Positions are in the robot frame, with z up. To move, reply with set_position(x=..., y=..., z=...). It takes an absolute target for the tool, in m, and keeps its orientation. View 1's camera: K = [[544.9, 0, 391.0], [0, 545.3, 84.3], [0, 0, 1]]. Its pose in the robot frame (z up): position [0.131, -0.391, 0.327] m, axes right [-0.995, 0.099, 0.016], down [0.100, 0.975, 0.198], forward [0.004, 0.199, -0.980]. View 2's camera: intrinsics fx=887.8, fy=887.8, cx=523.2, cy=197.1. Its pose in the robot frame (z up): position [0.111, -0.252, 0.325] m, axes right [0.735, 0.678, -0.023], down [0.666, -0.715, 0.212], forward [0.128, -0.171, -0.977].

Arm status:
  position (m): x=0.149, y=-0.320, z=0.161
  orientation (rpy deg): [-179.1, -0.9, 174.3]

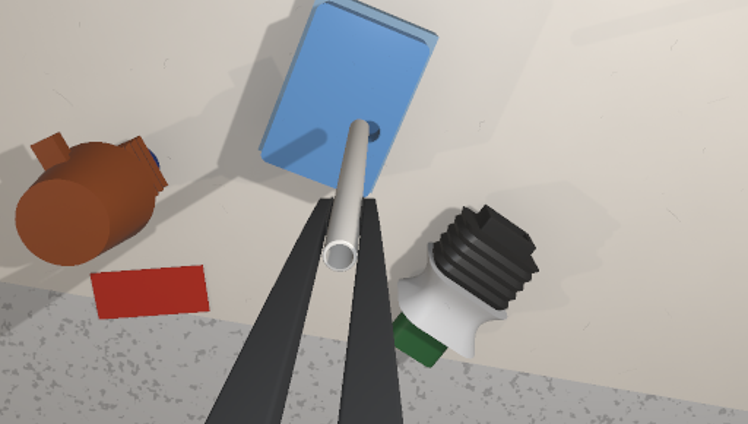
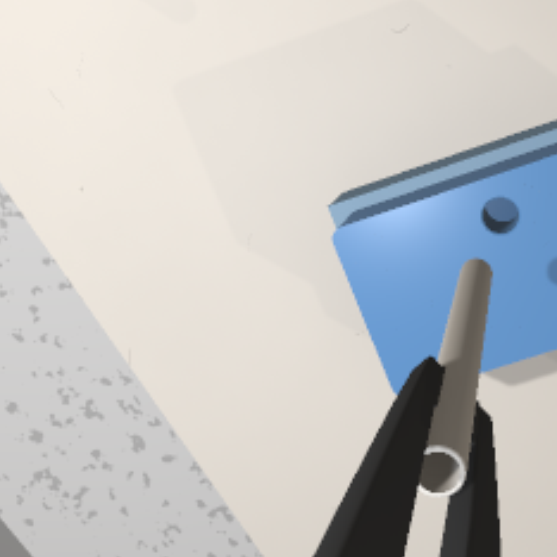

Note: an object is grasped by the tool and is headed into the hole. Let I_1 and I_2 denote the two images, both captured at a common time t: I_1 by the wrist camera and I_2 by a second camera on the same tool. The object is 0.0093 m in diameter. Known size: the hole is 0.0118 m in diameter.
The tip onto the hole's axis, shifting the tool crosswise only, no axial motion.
set_position(x=0.146, y=-0.309, z=0.161)
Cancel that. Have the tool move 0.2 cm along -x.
set_position(x=0.147, y=-0.320, z=0.161)
